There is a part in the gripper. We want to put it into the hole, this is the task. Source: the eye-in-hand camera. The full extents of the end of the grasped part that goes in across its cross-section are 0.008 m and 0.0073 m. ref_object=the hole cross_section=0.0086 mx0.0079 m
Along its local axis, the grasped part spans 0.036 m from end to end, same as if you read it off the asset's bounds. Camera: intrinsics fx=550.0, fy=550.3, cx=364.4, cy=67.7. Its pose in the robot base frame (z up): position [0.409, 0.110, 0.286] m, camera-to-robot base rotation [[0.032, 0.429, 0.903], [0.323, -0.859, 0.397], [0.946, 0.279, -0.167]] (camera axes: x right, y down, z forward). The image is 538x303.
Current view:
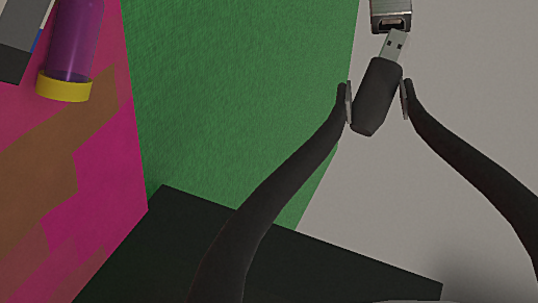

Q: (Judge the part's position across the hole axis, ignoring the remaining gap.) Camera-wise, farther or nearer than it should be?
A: Farther
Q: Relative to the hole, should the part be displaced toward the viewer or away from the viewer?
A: Toward the viewer
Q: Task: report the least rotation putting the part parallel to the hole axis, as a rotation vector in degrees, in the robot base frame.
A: [-25, -1, -1]
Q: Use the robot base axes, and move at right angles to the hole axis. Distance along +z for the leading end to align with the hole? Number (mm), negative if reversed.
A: -2
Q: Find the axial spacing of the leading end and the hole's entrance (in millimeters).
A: 4 mm
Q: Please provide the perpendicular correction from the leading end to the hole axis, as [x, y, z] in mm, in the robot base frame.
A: [-1.2, -1.0, -2.4]
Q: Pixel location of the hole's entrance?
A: [391, 24]
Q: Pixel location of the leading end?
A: [400, 35]
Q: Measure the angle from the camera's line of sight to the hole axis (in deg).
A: 60.1 degrees
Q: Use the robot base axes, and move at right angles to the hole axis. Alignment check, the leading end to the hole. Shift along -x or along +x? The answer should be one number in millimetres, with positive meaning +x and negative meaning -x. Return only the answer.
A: -1
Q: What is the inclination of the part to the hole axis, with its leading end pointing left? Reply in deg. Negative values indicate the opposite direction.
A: -25.0
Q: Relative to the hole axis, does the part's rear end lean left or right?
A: Left
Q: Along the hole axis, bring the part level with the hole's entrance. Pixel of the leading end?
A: [399, 25]
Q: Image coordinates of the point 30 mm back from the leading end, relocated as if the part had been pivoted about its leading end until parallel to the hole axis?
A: [408, 120]
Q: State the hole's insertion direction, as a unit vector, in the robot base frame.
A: [0.00, 0.93, -0.38]
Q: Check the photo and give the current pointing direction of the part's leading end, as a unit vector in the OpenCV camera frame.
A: [0.37, -0.85, 0.37]
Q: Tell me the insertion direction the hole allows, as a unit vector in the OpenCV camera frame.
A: [-0.06, -0.90, 0.43]
